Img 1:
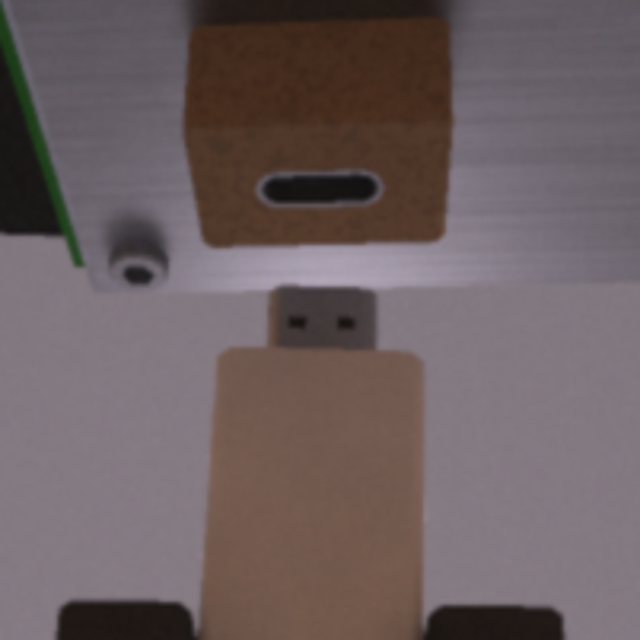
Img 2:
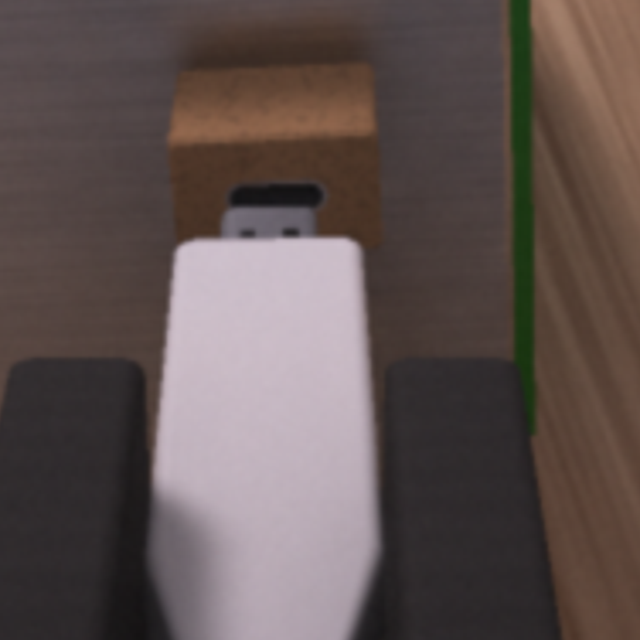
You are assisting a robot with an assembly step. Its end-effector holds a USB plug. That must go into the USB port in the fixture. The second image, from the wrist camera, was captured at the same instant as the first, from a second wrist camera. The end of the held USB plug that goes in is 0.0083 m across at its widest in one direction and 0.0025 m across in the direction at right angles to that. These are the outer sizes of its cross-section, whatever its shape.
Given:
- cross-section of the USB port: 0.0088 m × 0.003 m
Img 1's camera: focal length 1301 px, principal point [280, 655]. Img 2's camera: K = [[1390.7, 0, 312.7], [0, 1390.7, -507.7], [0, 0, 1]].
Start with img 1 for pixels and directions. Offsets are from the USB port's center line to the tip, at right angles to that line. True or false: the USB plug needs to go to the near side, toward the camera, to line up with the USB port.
True
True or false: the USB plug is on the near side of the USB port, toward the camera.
False
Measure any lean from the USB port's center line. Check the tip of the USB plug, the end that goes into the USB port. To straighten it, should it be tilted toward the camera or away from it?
Away from it
